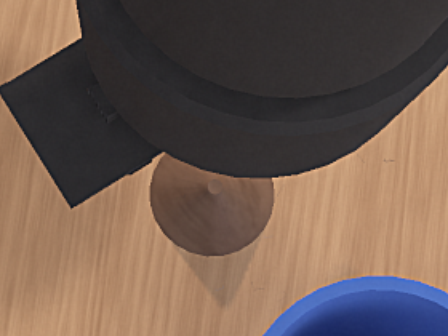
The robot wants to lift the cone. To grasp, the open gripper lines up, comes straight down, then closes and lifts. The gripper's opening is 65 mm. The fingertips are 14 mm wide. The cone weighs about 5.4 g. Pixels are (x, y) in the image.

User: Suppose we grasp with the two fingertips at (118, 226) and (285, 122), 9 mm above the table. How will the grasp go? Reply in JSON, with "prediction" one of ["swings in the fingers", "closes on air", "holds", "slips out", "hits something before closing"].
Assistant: {"prediction": "slips out"}
